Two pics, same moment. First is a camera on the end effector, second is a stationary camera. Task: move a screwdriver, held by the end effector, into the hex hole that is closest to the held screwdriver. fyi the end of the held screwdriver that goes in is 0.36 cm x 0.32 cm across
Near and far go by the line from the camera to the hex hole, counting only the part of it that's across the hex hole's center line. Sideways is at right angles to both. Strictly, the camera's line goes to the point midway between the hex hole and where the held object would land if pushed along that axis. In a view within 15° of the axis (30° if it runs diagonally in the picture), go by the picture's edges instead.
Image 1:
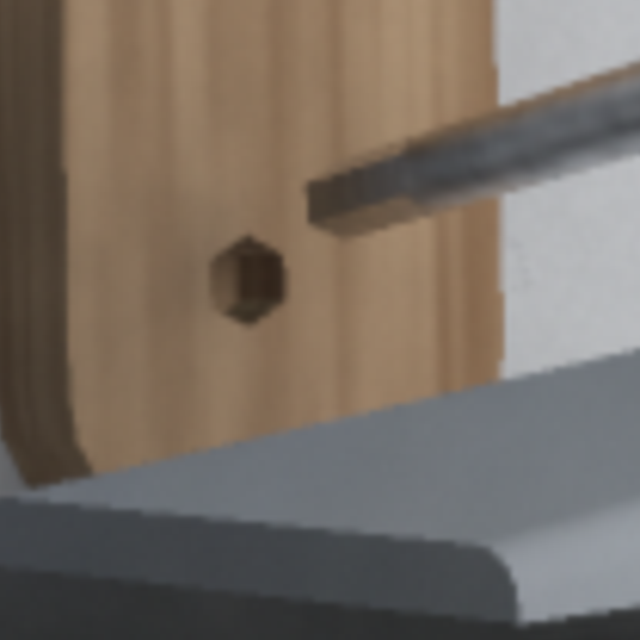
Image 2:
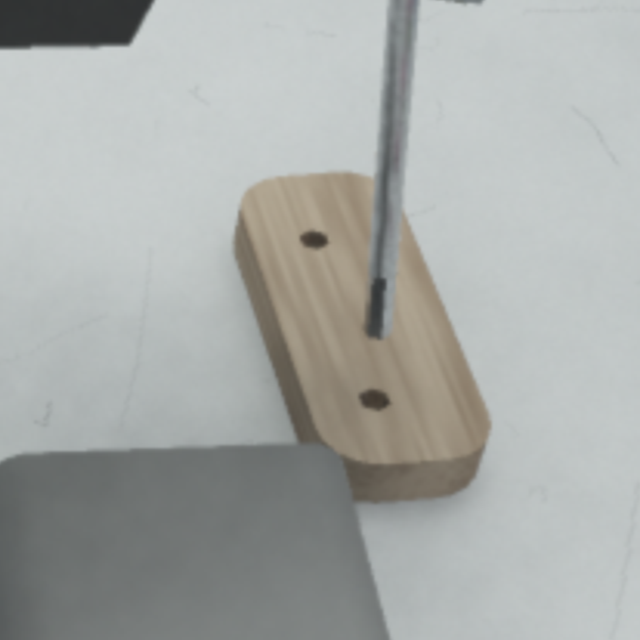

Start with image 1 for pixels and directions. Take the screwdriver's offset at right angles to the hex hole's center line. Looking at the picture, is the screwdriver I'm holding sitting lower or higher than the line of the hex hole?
higher
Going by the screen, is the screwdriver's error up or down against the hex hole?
The error is up on the screen.
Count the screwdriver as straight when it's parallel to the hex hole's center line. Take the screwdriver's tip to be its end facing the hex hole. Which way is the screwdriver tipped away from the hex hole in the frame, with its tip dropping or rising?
dropping
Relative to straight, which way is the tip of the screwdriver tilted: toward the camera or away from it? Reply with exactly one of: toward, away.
away
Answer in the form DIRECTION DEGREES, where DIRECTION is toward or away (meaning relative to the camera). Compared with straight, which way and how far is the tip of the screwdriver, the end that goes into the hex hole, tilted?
away 6.2
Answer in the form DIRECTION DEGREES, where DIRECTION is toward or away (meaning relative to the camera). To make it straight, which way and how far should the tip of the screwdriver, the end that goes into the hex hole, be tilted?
toward 6.2
